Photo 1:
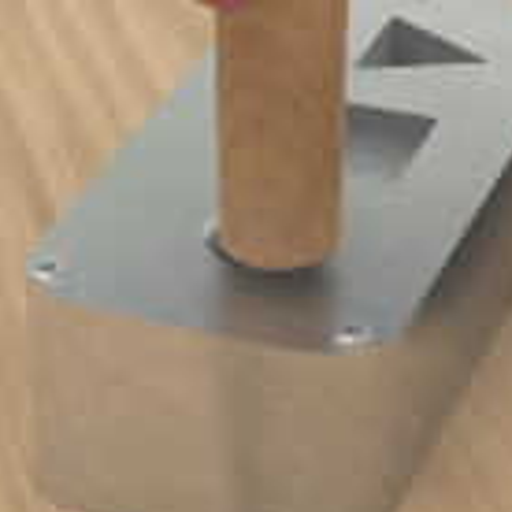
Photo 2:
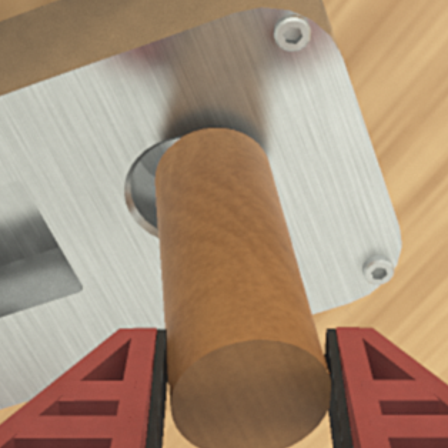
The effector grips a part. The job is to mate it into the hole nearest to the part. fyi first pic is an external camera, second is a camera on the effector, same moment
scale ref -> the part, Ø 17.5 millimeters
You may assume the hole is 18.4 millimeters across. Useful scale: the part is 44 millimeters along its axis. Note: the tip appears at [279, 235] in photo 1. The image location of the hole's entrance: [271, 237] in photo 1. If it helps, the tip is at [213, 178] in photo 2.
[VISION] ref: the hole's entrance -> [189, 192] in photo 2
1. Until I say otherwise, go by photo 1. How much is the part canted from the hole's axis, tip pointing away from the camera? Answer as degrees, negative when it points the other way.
3

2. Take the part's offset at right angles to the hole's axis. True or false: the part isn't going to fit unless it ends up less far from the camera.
False

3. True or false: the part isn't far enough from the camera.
True

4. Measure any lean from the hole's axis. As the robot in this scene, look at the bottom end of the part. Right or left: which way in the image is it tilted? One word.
right
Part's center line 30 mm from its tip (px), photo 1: [281, 23]
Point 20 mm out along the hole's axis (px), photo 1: [278, 98]
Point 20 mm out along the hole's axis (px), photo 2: [189, 274]
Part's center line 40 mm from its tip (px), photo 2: [247, 373]
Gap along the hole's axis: 3.1 mm
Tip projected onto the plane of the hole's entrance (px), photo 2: [213, 168]
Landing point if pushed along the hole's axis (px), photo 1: [278, 256]

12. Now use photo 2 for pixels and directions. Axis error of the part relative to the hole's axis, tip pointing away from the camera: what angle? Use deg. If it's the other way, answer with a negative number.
0
